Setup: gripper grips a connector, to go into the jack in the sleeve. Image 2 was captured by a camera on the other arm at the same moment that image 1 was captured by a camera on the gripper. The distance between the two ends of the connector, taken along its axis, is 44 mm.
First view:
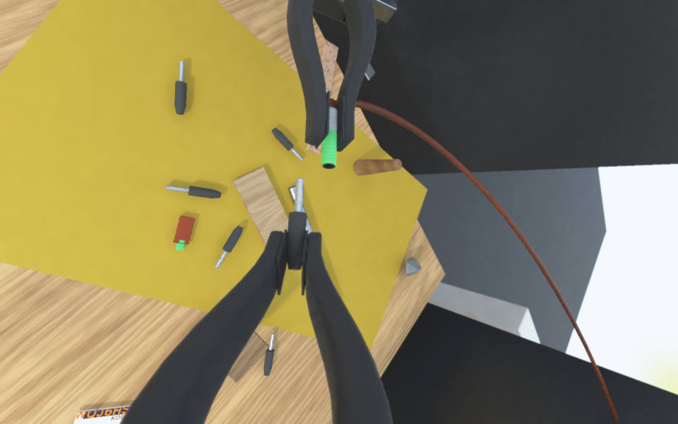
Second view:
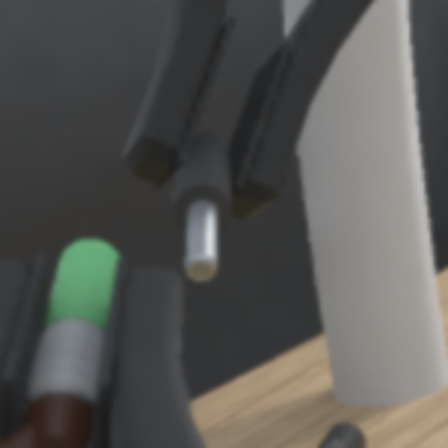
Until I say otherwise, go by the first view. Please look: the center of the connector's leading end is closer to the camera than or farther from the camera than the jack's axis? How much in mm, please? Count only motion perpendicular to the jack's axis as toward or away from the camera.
closer, 1 mm
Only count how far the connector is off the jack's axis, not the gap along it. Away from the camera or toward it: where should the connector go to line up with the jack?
Away from it
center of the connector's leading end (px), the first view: [300, 178]
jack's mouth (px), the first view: [328, 166]
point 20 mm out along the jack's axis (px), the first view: [327, 203]
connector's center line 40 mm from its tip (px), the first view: [295, 260]
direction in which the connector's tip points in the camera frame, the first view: [0.01, -0.96, 0.29]
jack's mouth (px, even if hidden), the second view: [91, 266]
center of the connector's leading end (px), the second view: [200, 269]
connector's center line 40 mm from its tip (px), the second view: [204, 154]
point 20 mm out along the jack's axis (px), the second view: [104, 199]
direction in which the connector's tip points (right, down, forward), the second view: [0.05, 0.38, -0.92]
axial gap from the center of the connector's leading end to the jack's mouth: 8 mm
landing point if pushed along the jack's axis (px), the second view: [200, 299]
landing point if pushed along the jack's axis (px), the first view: [301, 163]
